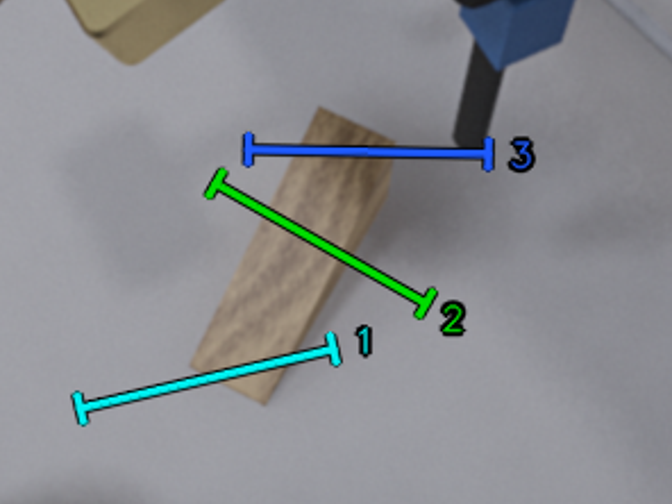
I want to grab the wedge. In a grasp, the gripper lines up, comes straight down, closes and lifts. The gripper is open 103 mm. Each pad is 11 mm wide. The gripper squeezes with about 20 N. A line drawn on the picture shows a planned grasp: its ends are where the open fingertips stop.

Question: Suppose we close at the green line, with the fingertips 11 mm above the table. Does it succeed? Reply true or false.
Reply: true
